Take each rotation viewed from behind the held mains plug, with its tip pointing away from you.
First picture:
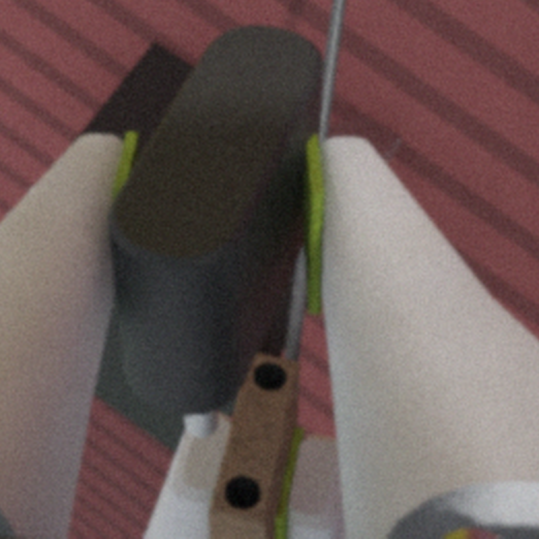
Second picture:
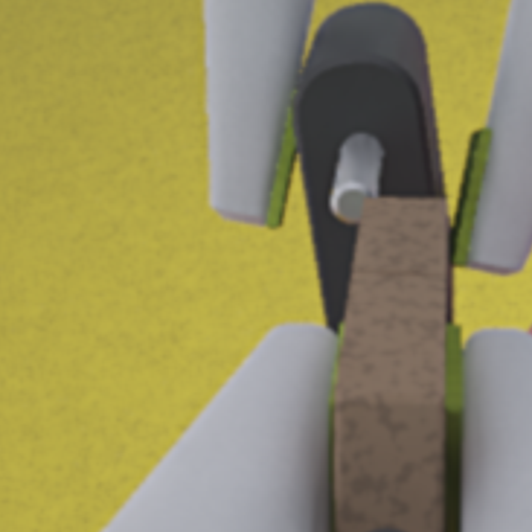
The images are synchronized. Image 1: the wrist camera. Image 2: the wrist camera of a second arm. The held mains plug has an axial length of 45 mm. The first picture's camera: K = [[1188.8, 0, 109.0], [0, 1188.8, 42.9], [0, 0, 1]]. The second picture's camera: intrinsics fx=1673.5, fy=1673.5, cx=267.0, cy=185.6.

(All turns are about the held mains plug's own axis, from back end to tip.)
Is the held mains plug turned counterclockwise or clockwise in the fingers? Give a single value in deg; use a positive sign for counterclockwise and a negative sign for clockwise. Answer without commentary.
-19
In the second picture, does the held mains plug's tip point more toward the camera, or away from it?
Toward
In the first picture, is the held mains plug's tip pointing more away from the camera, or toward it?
Away
